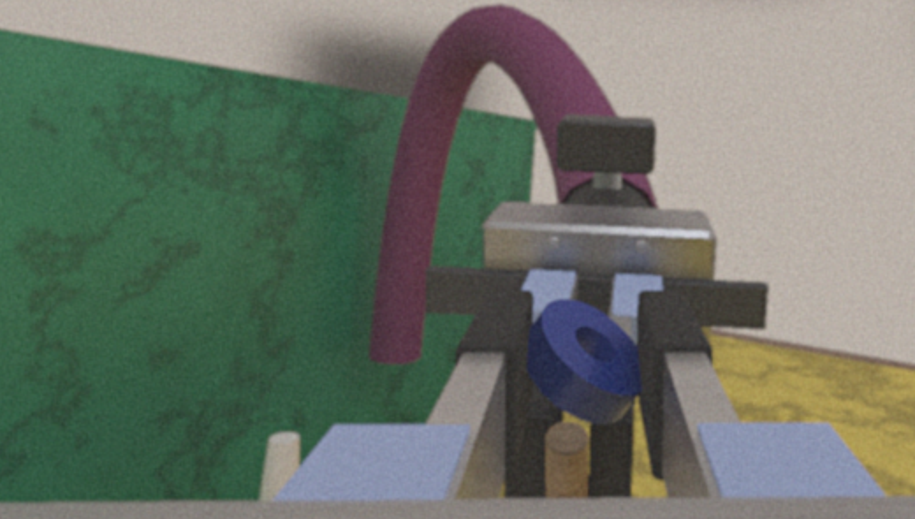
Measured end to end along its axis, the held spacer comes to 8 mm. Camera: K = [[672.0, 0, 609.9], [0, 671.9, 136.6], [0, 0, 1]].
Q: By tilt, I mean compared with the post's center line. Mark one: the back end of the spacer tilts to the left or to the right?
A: right

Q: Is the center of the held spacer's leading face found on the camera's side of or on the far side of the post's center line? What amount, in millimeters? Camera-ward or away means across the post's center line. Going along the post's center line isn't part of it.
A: 0.6 mm to the camera's side

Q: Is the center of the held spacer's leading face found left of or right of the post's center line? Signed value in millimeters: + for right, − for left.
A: 1.6

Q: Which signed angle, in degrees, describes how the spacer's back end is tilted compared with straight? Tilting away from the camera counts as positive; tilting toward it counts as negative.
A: +3°

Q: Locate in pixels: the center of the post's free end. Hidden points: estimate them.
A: [566, 436]

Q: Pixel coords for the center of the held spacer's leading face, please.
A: [574, 373]

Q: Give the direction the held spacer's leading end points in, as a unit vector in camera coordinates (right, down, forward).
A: [-0.54, 0.80, 0.26]

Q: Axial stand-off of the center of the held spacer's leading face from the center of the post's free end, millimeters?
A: 18.4 mm

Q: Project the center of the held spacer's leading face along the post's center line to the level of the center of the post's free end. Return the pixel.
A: [574, 438]

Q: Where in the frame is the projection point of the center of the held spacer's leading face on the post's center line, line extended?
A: [566, 371]

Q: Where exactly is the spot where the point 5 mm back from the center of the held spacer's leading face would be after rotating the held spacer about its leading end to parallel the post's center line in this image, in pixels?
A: [574, 354]
